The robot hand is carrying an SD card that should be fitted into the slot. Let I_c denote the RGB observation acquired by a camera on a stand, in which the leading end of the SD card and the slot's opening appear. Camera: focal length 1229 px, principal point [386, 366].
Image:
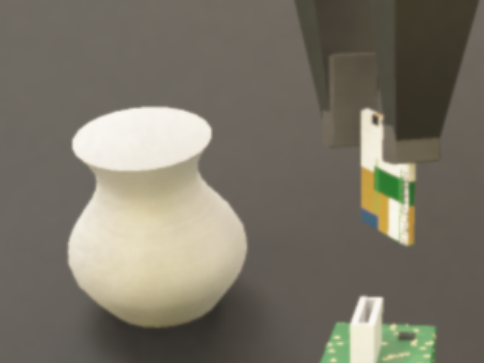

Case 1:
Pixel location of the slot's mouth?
[367, 310]
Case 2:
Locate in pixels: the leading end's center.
[386, 232]
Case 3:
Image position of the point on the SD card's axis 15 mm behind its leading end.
[387, 180]
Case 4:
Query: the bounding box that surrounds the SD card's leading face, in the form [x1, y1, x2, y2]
[361, 219, 413, 246]
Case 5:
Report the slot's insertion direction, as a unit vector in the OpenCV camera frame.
[-0.02, 0.95, 0.32]
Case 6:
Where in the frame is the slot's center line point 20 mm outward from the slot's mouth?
[367, 241]
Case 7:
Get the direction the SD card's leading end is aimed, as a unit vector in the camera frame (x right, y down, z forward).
[-0.02, 0.90, 0.43]
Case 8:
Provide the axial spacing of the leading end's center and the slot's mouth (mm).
21 mm
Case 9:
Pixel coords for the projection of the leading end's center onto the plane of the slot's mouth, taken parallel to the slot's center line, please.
[385, 306]
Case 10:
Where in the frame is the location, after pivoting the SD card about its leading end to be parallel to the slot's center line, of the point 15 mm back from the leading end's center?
[387, 179]
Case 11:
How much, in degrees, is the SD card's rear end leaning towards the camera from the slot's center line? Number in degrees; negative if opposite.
7
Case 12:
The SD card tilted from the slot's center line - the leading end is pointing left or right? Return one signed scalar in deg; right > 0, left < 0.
0
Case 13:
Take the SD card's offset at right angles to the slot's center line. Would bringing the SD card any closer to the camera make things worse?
No
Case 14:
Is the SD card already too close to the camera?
No
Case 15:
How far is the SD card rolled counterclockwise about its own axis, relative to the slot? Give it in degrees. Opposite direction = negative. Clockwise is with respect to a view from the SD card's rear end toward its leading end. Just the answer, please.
37
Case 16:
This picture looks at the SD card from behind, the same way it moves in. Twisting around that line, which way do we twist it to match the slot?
Clockwise.
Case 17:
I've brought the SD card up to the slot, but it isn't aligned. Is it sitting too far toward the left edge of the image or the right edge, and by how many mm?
The right edge, 5 mm
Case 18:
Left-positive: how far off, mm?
-5 mm
